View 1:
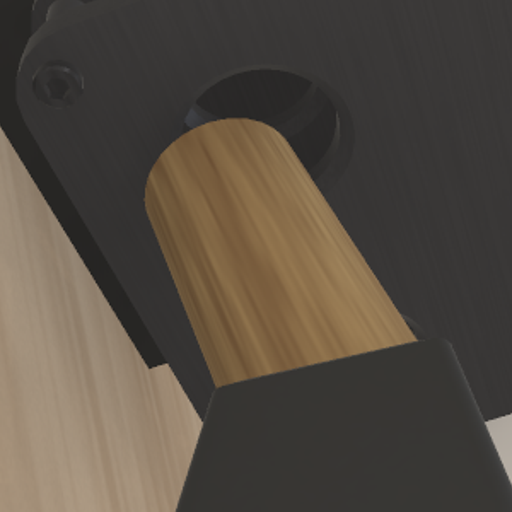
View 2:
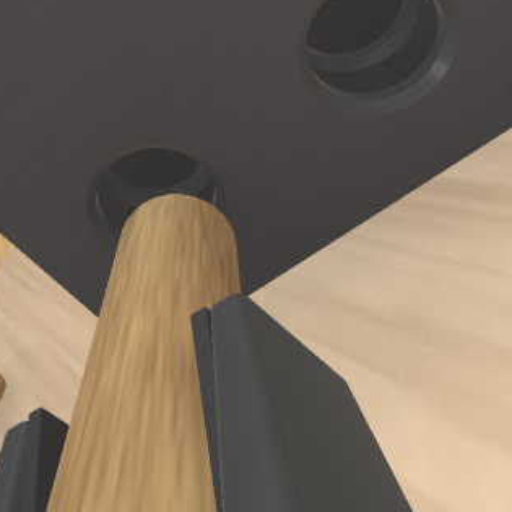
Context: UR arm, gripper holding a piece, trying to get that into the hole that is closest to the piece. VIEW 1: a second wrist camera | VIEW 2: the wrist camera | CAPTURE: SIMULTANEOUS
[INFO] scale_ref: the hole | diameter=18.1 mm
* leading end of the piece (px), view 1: (221, 185)
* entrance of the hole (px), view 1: (262, 145)
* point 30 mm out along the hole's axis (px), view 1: (295, 341)
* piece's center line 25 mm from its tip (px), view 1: (306, 348)
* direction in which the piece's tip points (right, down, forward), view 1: [-0.35, -0.52, 0.78]
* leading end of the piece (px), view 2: (177, 249)
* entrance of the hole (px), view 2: (155, 205)
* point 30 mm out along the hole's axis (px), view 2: (162, 350)
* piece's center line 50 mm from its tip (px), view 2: (156, 495)
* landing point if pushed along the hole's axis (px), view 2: (175, 227)
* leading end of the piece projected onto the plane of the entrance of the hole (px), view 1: (219, 157)
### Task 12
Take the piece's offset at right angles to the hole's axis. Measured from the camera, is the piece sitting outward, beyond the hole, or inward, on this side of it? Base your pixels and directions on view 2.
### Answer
Outward
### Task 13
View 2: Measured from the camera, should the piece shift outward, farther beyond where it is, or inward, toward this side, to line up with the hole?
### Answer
Inward
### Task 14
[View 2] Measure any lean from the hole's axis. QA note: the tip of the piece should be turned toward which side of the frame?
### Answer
Left
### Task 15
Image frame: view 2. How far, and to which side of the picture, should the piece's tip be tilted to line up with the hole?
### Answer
4° to the left
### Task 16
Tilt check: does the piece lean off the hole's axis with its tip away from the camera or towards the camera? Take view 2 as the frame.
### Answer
away
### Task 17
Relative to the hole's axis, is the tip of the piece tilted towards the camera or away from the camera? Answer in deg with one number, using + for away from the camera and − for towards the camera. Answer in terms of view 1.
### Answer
-2
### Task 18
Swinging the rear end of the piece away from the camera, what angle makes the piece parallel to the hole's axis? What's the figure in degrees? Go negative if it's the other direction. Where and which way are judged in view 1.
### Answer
-2
